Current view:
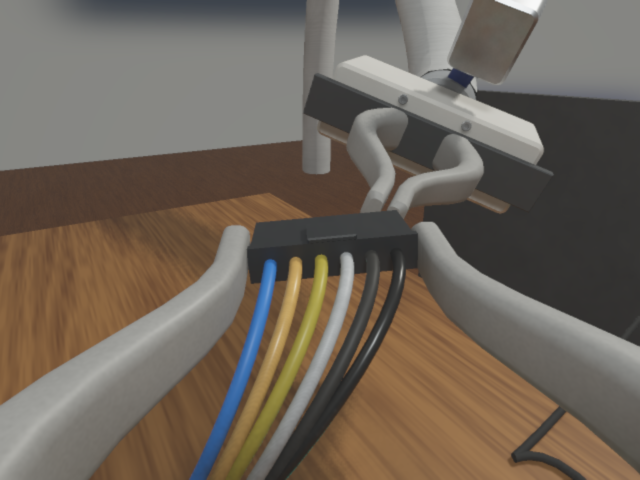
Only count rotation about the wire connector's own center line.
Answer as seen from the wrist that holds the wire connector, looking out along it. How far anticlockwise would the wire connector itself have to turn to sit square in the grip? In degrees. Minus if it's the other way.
-4
